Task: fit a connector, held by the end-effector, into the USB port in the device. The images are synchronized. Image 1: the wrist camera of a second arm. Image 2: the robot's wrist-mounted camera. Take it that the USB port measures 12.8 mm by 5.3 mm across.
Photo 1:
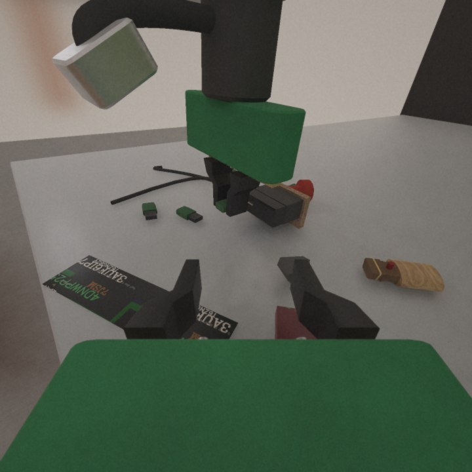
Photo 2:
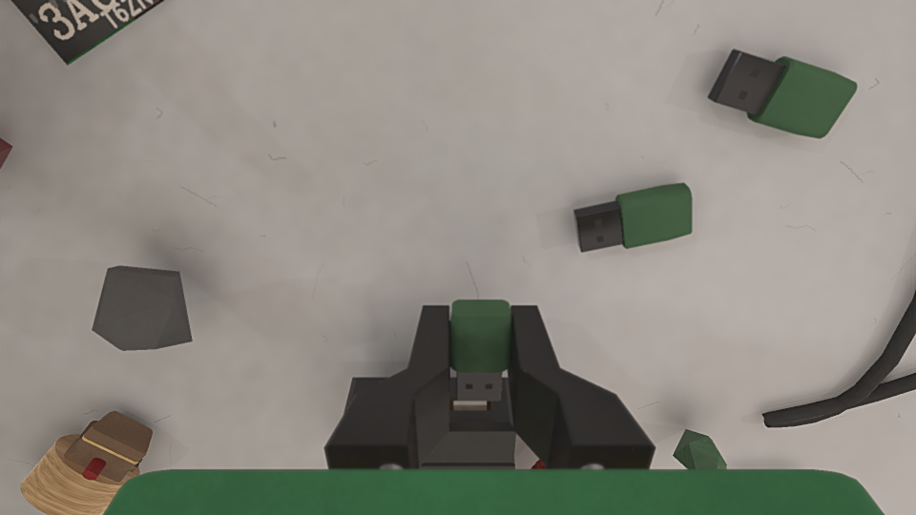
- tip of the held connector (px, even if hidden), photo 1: (243, 200)
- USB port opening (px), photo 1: (249, 202)
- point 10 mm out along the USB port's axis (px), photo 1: (242, 205)
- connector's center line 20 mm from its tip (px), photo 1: (227, 205)
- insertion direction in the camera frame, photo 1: [0.79, -0.30, 0.53]
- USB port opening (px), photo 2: (470, 403)
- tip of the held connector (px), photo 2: (478, 395)
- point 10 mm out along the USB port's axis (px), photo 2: (470, 378)
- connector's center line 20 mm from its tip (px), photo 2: (480, 339)
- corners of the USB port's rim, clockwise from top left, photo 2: (448, 396), (491, 396), (492, 410), (448, 410)
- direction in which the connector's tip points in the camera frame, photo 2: [0.00, 0.85, 0.52]
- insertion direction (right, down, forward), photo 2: [0.00, 0.85, 0.52]
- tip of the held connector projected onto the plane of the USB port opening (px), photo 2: (477, 412)
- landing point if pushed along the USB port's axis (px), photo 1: (248, 199)
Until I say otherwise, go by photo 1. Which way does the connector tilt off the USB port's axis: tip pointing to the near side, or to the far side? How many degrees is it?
0°
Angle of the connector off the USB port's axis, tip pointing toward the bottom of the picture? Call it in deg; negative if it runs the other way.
0
